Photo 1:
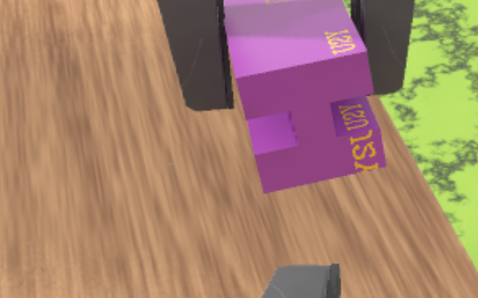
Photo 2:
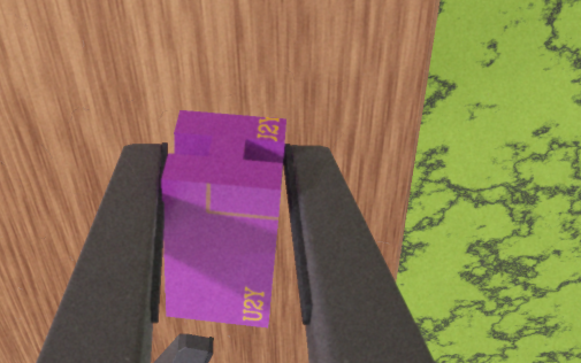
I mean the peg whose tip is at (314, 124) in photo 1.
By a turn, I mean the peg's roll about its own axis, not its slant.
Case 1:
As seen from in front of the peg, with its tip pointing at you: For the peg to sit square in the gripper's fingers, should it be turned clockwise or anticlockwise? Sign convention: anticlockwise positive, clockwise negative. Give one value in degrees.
-7
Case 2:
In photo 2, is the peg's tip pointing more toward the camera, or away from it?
Away
